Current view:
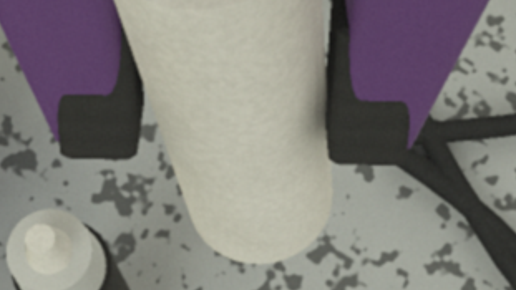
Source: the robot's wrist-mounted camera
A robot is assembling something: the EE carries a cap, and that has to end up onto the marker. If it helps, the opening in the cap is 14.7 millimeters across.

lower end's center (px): (260, 196)
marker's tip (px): (40, 238)
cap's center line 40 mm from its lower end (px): (226, 29)
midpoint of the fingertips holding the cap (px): (233, 133)
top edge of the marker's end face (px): (40, 224)
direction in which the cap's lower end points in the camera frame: [0.09, 0.40, 0.91]
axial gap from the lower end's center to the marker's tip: 26 mm
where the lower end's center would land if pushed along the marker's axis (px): (258, 242)
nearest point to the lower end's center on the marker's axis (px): (4, 191)
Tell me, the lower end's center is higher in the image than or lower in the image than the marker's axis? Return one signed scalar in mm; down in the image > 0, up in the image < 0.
1
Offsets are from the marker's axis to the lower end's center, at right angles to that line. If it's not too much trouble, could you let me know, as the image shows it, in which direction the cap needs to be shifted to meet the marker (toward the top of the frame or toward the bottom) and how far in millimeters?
Toward the top of the frame, 1 mm
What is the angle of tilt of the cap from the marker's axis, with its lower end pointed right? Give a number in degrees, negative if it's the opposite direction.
5
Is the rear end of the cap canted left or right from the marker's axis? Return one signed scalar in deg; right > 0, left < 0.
-5
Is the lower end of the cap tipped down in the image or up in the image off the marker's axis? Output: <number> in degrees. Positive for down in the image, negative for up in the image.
7
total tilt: 9°
